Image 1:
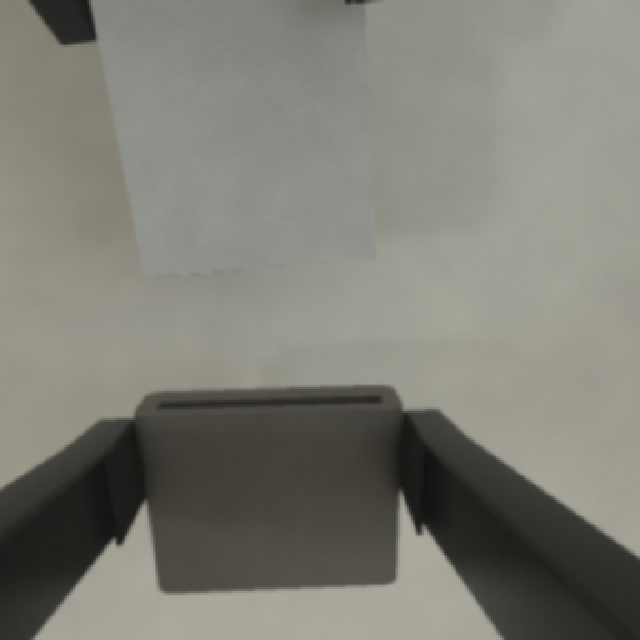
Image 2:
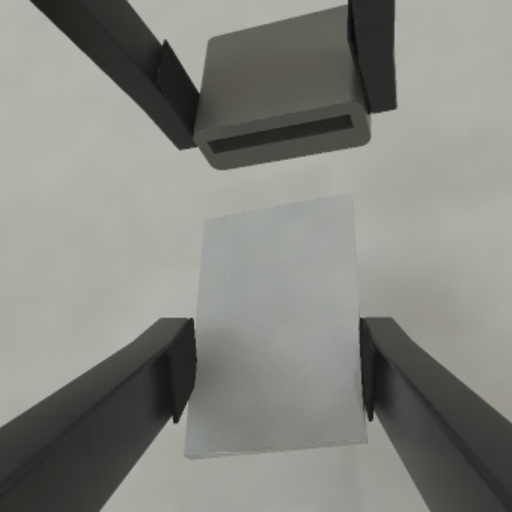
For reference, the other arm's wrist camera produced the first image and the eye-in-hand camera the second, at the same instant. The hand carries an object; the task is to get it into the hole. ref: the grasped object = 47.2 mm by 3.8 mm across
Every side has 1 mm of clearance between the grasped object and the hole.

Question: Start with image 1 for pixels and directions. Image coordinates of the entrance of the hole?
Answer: x=271, y=402
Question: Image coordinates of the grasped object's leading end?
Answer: x=260, y=266
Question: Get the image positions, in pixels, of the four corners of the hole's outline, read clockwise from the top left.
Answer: x=160, y=401, x=380, y=395, x=383, y=403, x=155, y=409
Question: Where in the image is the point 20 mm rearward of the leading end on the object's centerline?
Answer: x=247, y=158
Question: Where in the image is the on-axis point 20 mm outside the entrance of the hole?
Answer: x=266, y=309
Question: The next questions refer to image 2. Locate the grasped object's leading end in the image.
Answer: x=277, y=209
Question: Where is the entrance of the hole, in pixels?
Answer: x=278, y=134
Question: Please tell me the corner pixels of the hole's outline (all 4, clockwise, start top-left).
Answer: x=206, y=141, x=349, y=114, x=354, y=127, x=214, y=153
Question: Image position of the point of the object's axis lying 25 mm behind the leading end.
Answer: x=276, y=277
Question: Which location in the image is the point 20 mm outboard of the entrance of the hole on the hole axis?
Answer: x=275, y=184
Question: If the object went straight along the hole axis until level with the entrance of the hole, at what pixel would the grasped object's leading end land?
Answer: x=282, y=139
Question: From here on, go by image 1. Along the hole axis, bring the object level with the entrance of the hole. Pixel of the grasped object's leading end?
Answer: x=268, y=399
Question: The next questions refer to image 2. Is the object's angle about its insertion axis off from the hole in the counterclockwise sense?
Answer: No.
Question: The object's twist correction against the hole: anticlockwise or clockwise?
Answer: The twist correction is anticlockwise.
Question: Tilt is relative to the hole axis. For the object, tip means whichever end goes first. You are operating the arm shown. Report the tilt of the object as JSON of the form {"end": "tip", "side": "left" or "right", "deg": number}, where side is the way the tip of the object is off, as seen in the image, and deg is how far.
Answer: {"end": "tip", "side": "left", "deg": 2}
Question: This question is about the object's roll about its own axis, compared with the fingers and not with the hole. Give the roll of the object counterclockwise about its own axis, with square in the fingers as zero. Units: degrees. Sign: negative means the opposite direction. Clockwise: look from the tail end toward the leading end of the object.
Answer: 16
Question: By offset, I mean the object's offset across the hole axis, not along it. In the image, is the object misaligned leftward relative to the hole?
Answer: No
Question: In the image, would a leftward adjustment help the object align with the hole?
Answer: Yes
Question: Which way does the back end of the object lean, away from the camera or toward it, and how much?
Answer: Toward the camera, 4 degrees.
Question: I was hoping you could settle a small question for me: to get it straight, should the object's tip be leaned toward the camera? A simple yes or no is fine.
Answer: Yes
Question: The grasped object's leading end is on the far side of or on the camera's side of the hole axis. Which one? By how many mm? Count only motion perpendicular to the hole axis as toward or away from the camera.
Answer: 1.6 mm to the far side
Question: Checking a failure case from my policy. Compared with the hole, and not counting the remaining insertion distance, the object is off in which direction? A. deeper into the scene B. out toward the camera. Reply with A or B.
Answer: A
